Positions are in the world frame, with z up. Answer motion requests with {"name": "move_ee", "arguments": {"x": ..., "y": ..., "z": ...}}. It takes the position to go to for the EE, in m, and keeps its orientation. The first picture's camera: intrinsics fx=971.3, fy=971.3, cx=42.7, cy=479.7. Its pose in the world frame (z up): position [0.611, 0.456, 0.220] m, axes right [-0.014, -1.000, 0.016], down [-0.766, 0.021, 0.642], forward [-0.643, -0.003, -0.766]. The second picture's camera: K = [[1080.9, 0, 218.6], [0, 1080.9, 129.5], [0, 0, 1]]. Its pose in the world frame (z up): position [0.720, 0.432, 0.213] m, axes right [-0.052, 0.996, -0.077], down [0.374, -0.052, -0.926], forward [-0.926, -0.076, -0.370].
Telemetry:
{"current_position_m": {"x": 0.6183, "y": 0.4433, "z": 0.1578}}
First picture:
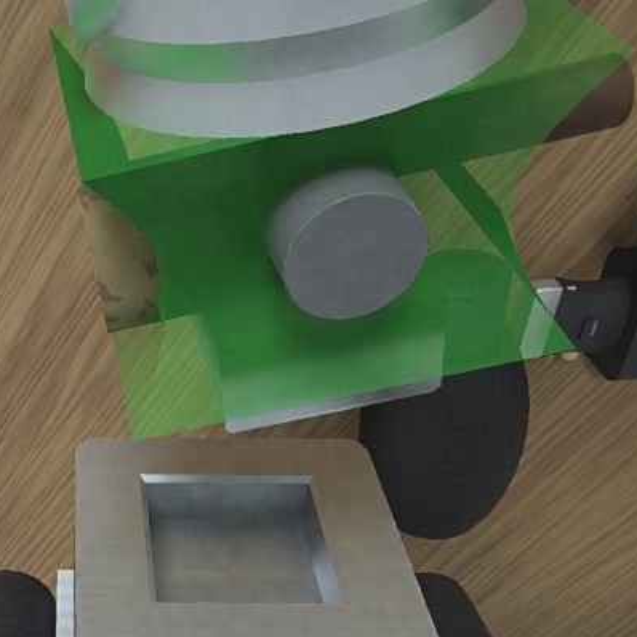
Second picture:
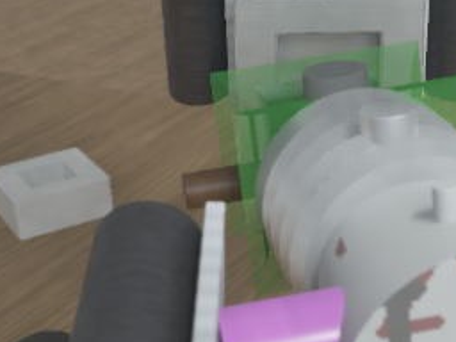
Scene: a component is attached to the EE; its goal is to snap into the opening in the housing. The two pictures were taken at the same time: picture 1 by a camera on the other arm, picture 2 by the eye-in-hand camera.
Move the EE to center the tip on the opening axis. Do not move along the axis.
{"name": "move_ee", "arguments": {"x": 0.6183, "y": 0.4464, "z": 0.1575}}
